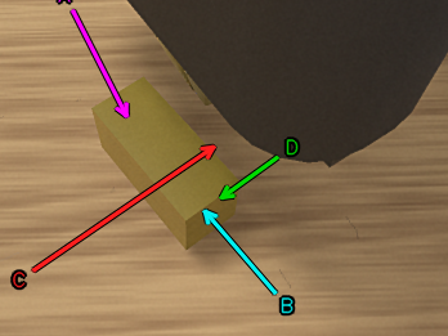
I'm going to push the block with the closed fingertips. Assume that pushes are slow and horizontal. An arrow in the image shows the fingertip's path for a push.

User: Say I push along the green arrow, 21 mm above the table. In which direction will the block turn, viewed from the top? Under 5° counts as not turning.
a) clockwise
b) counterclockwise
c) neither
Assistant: a
